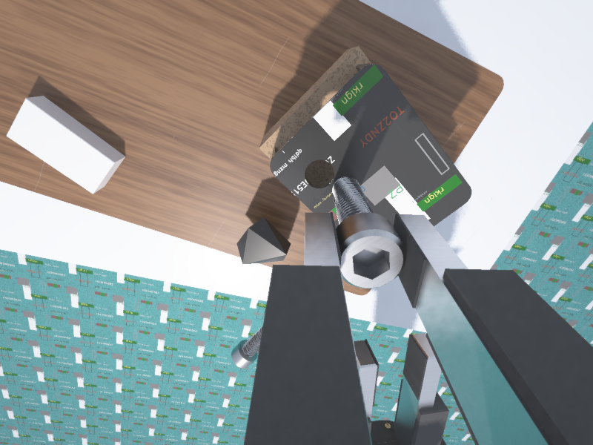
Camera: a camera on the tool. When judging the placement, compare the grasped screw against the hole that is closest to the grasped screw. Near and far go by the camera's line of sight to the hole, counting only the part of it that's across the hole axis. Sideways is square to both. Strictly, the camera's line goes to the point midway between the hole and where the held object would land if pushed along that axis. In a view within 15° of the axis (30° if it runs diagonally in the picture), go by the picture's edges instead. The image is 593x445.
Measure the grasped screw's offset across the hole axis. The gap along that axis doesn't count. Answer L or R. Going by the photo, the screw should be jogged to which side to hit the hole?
L
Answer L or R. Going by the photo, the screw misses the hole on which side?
R
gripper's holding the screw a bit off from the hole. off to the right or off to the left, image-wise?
to the right
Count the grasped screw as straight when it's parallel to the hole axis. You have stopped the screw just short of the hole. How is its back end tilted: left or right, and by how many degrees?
Left, 2°
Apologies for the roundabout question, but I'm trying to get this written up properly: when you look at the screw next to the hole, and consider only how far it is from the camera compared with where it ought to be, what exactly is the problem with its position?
It's too far from the camera
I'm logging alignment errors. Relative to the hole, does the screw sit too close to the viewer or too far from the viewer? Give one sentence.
It sits too far from the viewer.
